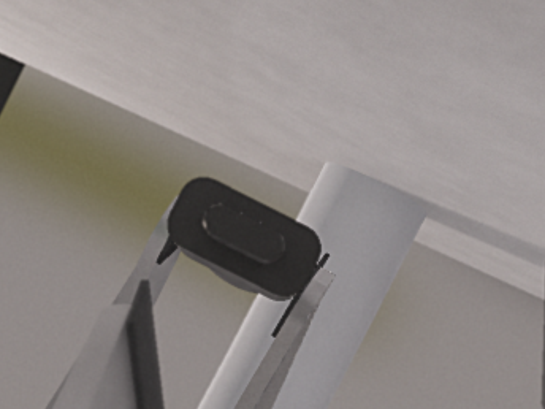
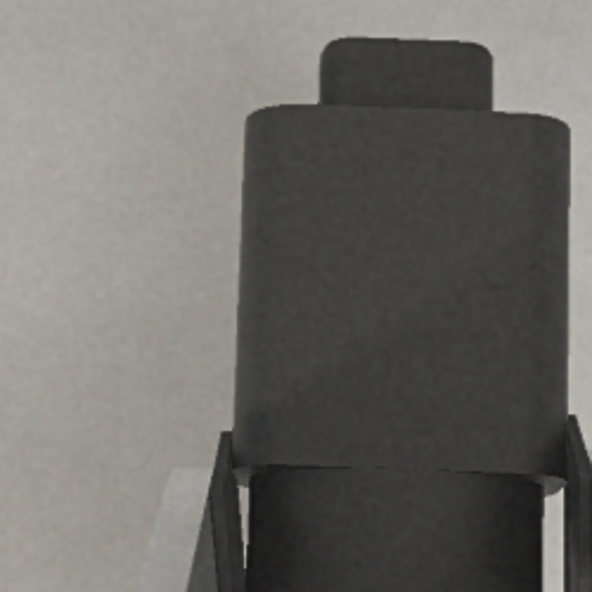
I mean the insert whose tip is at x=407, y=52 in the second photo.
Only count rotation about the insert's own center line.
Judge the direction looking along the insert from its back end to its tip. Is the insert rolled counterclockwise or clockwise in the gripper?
Clockwise

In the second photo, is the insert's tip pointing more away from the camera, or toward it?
Away

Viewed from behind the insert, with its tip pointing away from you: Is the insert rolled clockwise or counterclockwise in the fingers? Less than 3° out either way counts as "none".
Clockwise

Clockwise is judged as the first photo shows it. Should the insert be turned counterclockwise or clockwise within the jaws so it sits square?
Clockwise

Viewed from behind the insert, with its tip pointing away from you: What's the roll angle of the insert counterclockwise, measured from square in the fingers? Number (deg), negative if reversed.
-5

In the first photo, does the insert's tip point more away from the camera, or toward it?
Toward
